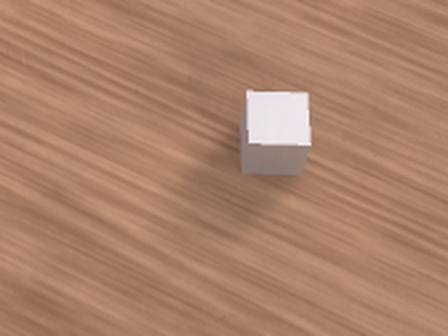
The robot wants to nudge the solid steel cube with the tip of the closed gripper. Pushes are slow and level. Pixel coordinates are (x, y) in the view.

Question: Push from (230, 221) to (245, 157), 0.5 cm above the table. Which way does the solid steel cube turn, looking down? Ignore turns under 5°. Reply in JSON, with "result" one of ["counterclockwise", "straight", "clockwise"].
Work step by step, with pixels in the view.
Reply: In the view, it goes mostly up.
The center of mass is at (274, 133). Projected to the push's height, it's at (271, 142).
The push's line passes left of the center of mass.
Pushing up, left of the center of mass, turns it clockwise.
Answer: {"result": "clockwise"}
